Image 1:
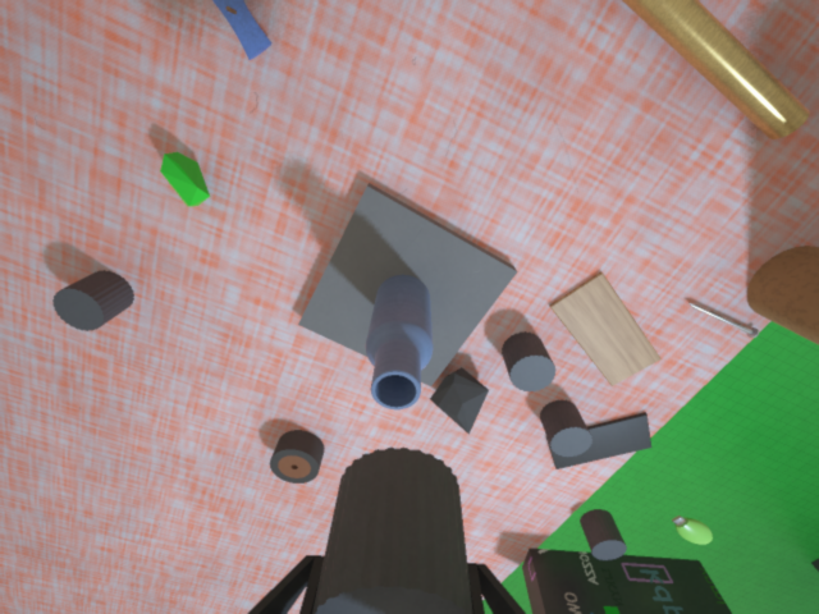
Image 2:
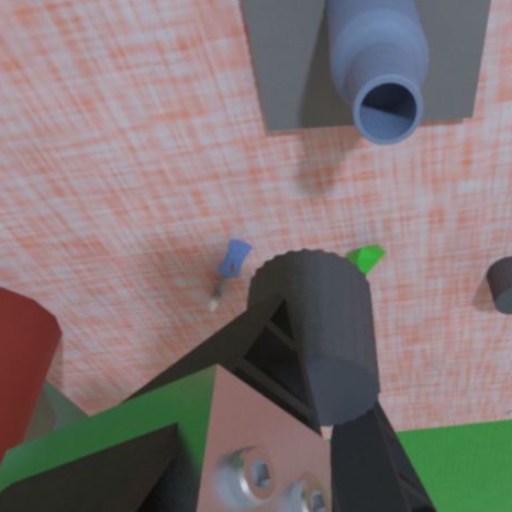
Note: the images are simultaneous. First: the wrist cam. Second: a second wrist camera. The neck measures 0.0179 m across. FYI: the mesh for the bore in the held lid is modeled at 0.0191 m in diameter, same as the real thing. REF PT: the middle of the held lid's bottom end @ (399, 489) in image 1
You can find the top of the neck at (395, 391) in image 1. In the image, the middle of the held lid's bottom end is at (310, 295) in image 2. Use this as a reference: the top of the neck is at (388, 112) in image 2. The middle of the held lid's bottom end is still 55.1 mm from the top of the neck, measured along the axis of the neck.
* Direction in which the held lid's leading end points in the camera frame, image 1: [0.02, -0.46, 0.89]
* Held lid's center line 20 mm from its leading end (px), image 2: (310, 378)
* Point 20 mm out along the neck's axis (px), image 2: (396, 157)
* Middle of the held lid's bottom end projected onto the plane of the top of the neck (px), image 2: (310, 143)
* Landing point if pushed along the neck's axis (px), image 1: (407, 341)
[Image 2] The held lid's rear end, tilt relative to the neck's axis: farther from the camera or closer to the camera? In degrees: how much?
0°
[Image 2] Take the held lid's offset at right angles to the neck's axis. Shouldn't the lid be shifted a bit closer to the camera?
Yes
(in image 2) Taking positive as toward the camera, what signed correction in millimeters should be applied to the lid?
+6.2 mm
